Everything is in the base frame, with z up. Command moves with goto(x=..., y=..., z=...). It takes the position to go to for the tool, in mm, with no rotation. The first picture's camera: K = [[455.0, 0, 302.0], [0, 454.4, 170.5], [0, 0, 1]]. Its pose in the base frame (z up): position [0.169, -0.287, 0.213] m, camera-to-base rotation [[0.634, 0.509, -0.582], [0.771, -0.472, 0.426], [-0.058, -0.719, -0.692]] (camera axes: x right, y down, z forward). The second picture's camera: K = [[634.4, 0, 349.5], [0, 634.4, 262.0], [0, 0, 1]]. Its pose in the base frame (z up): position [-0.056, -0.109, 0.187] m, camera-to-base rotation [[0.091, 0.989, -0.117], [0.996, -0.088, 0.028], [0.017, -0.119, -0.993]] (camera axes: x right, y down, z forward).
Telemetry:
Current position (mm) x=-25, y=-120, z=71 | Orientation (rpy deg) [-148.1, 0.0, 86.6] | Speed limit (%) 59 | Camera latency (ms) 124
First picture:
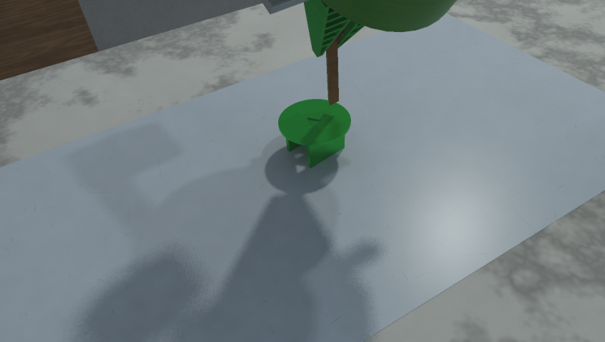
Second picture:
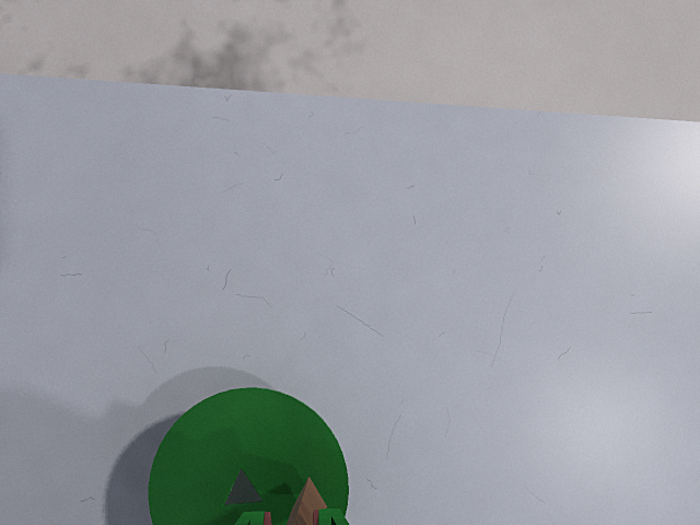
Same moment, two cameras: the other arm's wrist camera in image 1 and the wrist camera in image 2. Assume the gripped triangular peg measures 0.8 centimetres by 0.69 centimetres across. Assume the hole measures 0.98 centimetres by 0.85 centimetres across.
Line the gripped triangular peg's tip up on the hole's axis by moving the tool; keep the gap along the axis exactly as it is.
goto(x=-26, y=-137, z=71)
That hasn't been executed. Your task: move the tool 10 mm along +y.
goto(x=-25, y=-110, z=71)
